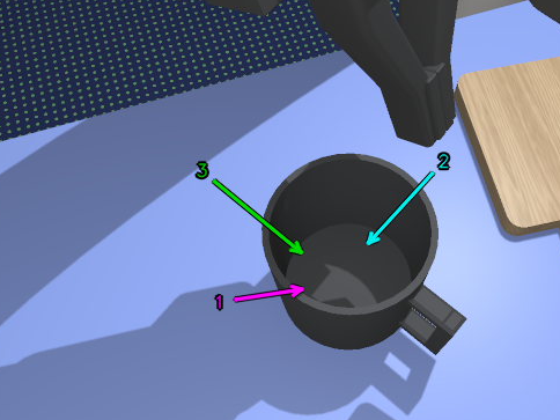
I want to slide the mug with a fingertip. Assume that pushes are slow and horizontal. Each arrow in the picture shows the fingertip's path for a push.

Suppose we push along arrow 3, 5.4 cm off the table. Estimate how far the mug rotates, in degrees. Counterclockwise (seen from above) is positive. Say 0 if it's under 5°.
10

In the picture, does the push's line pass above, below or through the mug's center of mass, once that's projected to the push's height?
Below it

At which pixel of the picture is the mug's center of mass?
(356, 270)

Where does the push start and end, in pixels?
From (214, 181) to (300, 252)
